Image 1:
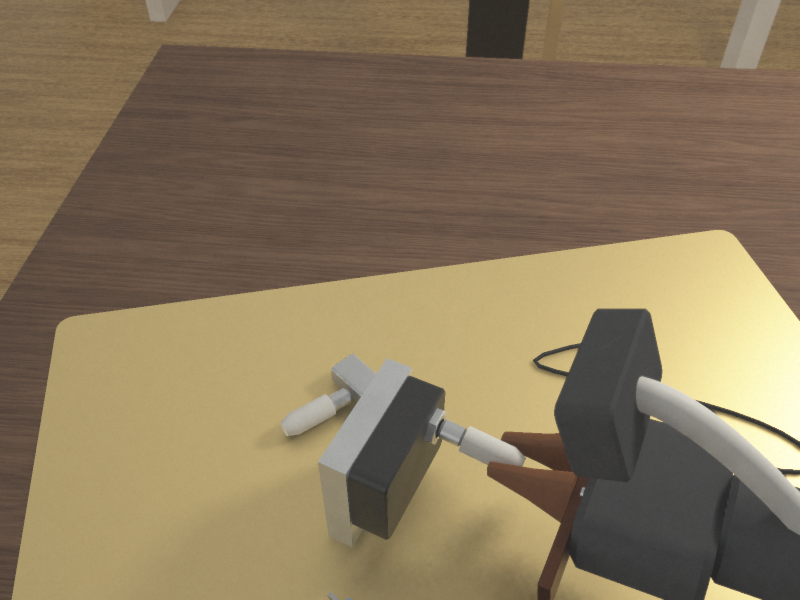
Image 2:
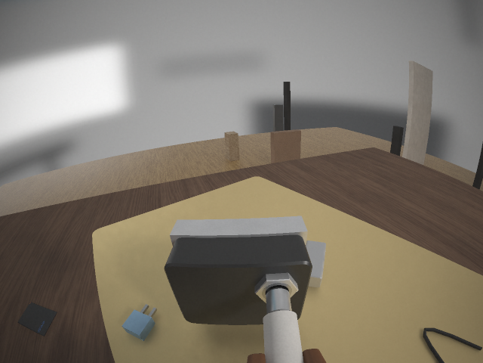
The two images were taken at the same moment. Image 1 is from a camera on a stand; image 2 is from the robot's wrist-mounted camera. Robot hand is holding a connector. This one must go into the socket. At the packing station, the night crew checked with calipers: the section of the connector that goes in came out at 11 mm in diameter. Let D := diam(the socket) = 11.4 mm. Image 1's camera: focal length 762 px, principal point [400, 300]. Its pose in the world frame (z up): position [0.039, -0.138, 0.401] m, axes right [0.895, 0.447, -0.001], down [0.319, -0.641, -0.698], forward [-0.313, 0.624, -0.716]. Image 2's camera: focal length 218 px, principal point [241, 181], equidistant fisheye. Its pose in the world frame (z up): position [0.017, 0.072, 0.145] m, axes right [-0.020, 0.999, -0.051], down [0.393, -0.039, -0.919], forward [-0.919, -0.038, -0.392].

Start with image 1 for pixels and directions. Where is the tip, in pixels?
[440, 427]
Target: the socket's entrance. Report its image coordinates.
[439, 428]
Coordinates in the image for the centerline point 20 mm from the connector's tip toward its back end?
[474, 443]
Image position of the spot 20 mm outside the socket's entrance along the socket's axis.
[474, 442]
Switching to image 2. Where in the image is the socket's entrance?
[277, 292]
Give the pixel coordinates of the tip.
[277, 291]
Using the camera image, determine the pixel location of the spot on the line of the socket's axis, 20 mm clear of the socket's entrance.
[281, 328]
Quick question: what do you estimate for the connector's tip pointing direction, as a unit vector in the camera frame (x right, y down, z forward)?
[0.01, -0.48, 0.88]
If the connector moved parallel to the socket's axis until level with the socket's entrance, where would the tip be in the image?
[277, 291]
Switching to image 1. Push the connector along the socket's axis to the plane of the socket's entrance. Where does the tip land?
[439, 427]
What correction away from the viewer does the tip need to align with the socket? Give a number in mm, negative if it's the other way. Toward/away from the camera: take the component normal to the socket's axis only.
0.9
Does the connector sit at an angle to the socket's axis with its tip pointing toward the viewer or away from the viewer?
toward
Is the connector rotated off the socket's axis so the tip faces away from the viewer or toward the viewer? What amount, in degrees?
5° toward
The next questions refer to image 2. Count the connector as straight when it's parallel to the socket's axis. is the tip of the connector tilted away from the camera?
no
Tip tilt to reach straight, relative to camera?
6° away from the camera.
